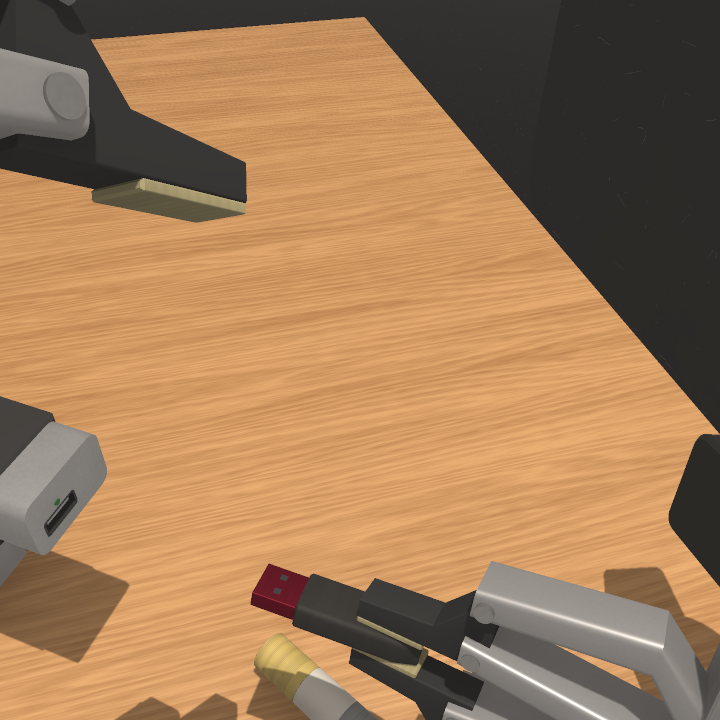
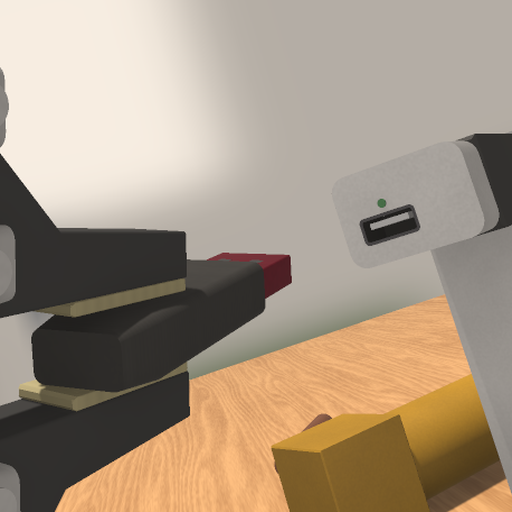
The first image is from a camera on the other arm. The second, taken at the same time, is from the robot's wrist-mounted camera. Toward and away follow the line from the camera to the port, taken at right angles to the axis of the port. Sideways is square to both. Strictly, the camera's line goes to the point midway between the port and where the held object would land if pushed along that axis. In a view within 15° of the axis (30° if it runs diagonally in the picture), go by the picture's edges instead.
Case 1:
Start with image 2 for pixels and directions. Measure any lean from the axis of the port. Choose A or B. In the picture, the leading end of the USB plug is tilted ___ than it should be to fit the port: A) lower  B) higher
B
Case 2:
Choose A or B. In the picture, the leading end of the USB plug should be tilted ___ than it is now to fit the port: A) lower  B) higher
A
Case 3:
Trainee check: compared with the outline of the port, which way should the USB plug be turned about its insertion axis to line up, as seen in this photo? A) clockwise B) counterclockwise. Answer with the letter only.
B
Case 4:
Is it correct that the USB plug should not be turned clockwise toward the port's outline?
Yes
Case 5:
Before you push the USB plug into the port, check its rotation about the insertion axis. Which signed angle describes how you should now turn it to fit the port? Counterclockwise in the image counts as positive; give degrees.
+18°
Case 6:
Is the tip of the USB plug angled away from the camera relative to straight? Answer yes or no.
yes
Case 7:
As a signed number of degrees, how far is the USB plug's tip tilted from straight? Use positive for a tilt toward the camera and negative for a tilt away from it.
-3°
